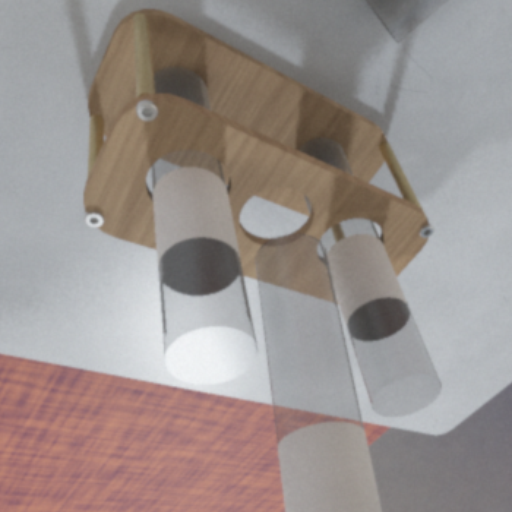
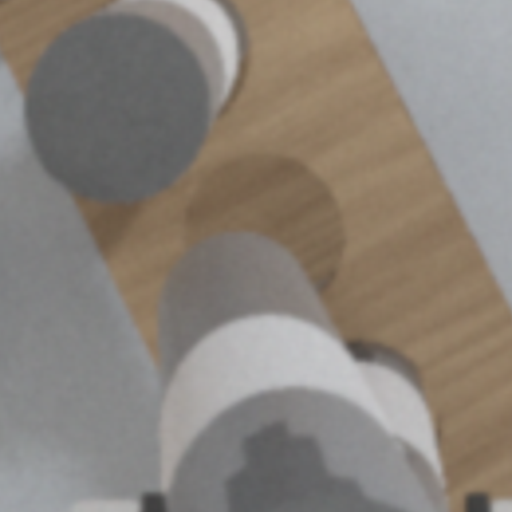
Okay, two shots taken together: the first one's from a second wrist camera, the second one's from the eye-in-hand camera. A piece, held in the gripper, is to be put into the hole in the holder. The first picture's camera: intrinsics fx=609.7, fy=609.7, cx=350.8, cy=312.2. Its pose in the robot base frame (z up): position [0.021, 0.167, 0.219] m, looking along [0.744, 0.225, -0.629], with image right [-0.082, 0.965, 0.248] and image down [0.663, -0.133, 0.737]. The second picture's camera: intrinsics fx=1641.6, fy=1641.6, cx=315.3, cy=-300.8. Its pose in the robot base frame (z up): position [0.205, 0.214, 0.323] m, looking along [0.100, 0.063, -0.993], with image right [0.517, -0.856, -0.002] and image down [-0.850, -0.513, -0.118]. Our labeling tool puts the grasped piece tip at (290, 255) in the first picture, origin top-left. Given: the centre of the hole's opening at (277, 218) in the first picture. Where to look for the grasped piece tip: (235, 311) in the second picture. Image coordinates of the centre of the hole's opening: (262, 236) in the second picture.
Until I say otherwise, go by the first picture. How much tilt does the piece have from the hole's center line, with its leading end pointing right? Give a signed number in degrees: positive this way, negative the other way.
+4
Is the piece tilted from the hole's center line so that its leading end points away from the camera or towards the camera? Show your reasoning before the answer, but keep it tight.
If it were straight, the piece would be seen about 44° from end-on
It's seen about 49° from end-on
Its tail end leans 49 - 44 = 5° away from the camera, so its leading end points towards the camera
=> towards
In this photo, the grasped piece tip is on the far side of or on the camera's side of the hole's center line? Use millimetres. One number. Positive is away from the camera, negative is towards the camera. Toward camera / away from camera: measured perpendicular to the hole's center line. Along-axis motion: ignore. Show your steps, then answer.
Leading end at (290, 255), hole at (277, 218)
Gap along the axis ≈ 25.1 mm
Pushed straight in, it lands at (276, 204)
Its miss has a component of 13.6 px towards the camera
Scale that way ≈ 2.33 px/mm
Offset = 13.6 / 2.33 = 5.8 mm
=> -5.8
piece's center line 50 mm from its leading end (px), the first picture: (315, 401)
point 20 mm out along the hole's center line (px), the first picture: (288, 258)
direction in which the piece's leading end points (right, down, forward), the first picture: [-0.18, -0.81, 0.56]
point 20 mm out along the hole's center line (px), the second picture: (258, 265)
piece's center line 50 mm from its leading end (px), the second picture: (259, 399)
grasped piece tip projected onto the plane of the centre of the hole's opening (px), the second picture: (243, 270)
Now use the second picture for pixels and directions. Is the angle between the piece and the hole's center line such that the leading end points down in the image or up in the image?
down
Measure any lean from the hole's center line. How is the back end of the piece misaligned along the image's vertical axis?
Tilted up
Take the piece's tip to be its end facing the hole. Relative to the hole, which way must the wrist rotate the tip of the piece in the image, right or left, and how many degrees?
Right, 6 degrees
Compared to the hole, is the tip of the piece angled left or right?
Left.
